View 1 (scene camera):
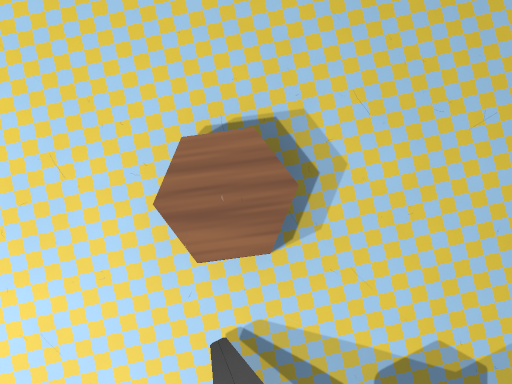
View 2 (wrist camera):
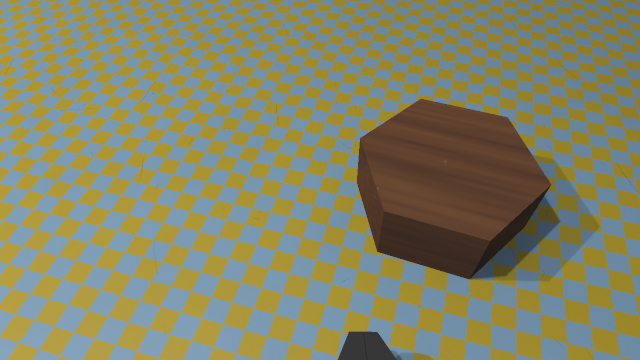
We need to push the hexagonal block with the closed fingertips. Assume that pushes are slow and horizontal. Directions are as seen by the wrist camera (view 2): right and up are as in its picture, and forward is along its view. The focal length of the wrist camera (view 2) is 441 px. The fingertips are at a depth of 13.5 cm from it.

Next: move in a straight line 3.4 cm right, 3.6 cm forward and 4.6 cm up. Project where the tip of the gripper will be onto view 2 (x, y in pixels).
[440, 187]

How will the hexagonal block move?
It slides along with almost no turn.
